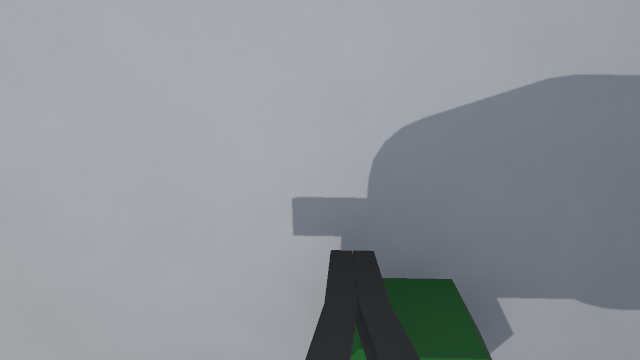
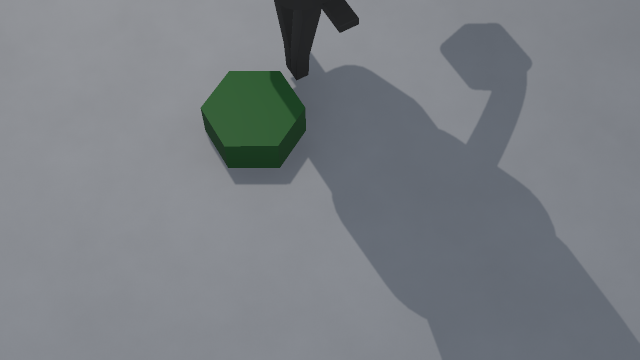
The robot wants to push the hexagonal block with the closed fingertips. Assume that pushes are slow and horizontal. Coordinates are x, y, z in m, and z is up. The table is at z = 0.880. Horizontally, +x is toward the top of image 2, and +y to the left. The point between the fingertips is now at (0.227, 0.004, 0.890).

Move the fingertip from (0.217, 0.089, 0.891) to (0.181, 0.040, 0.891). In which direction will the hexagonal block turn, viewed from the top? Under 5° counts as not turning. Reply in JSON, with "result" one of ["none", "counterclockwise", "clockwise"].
{"result": "counterclockwise"}
